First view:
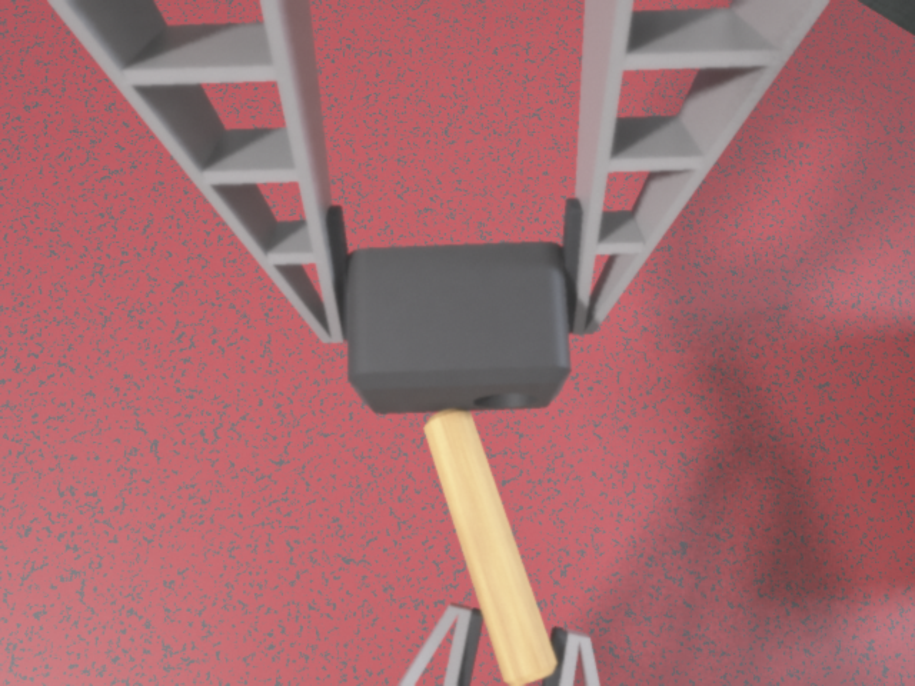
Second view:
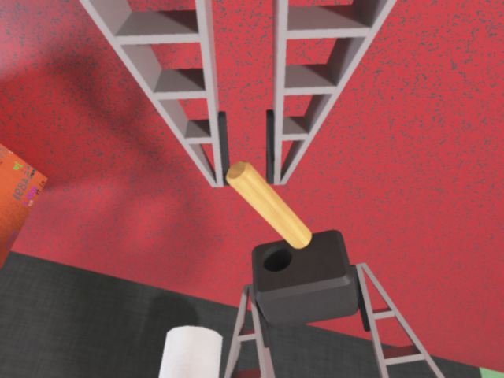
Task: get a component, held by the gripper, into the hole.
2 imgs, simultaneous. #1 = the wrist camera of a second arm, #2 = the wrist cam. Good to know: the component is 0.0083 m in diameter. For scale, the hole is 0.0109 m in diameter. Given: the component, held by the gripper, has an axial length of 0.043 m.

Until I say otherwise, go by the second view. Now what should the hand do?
Swing the component's back end 17° right and 3° away from the camera, pivoting on its tip. Move the component 11 mm left and 4 mm toward the camera. Then slide it straight in.
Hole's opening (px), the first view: [505, 401]
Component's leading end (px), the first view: [445, 415]
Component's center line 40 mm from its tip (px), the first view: [526, 660]
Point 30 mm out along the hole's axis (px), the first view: [515, 596]
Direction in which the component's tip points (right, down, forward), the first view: [-0.31, -0.88, 0.36]
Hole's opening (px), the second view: [276, 258]
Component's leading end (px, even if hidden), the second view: [302, 239]
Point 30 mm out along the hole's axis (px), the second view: [254, 199]
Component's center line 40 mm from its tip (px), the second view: [241, 175]
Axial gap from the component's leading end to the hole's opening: 1 mm
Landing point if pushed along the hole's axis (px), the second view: [302, 241]
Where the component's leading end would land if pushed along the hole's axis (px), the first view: [445, 409]
